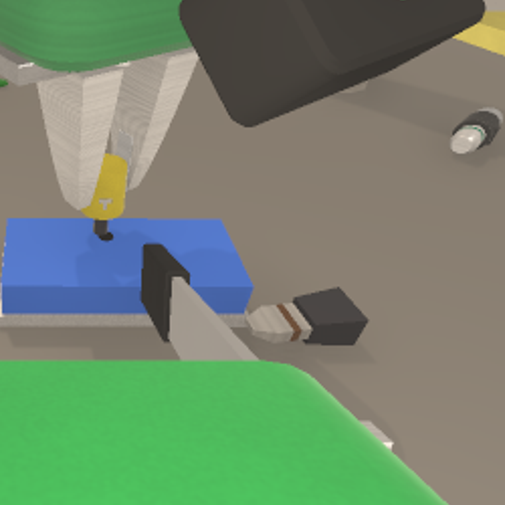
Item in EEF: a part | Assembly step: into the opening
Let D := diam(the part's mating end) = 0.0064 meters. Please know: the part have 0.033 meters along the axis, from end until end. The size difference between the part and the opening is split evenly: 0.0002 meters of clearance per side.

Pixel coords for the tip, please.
[100, 231]

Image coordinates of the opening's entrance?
[105, 236]

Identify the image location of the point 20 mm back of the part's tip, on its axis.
[102, 192]

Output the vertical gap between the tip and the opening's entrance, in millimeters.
0.2

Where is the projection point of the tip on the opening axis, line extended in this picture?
[105, 235]

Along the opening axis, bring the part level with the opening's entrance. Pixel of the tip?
[100, 231]

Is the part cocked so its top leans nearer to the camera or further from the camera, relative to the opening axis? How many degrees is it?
0.9° further

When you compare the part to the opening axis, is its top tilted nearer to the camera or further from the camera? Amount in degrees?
0.9° further
